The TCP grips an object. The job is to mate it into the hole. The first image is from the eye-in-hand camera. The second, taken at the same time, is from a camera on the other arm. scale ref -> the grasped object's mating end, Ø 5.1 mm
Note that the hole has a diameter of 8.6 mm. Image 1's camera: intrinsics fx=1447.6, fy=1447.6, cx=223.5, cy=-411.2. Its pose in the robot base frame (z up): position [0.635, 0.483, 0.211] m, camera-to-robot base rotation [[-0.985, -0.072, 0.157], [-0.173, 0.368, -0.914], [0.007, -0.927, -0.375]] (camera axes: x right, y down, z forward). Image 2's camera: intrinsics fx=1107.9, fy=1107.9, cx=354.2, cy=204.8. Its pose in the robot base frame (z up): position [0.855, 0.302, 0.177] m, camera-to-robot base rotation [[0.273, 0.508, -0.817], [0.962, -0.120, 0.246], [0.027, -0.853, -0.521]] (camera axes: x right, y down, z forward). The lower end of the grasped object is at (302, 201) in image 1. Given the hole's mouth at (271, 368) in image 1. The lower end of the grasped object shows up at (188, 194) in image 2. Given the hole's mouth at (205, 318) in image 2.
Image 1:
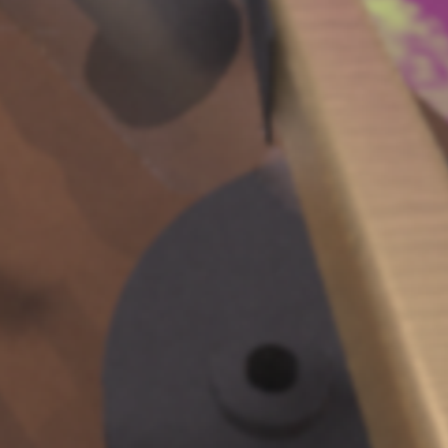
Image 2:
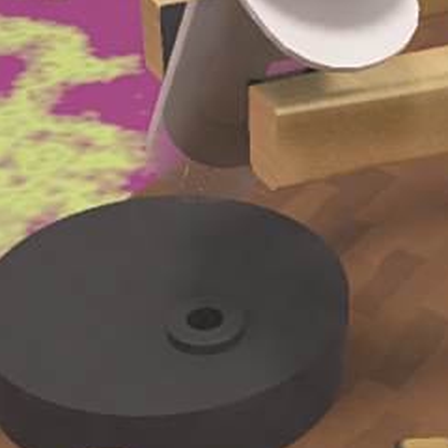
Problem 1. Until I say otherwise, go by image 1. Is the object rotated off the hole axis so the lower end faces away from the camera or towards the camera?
away

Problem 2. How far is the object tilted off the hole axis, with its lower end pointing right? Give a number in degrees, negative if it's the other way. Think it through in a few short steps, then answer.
Lower end at (302, 201)
30 mm back along its center line: (182, 66)
If it were straight, that would be at (308, 28)
The difference has a component of 124.8 px left
At about 7.51 px/mm, that's 124.8 / 7.51 = 16.6 mm
Its tail end leans asin(16.6 / 30) = 34° that way, so its lower end points right
Answer: 34

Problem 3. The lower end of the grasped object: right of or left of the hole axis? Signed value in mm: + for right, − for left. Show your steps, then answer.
Lower end at (302, 201), hole at (271, 368)
Gap along the axis ≈ 31.1 mm
Pushed straight in, it lands at (296, 362)
Its miss has a component of 24.4 px right
Scale that way ≈ 6.75 px/mm
Offset = 24.4 / 6.75 = 3.6 mm
Answer: 3.6

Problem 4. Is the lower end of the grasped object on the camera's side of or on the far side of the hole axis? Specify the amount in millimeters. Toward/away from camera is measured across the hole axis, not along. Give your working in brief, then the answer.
Image 1: lower end at (302, 201), hole at (271, 368)
Image 2: lower end at (188, 194), hole at (205, 318)
Let g be the gap along the axis, d the offset away from image 1's camera, and s the offset to the right in image 1
s ≈ 3.6 mm
In image 1 it looks 20.8 mm out along the axis: 0.64 g + 0.77 d - 0.01 s = 20.8
In image 2 it looks 26.7 mm out along the axis: 0.8 g - 0.14 d + 0.59 s = 26.7
Solving: g = 31.0 mm, d = 1.3 mm
Answer: far side, 1.3 mm

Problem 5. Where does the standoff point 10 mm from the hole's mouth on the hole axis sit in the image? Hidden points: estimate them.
(273, 318)

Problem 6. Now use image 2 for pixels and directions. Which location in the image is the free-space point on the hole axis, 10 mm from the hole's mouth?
(203, 282)

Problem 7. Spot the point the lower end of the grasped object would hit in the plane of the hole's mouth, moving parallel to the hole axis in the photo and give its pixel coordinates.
(195, 310)
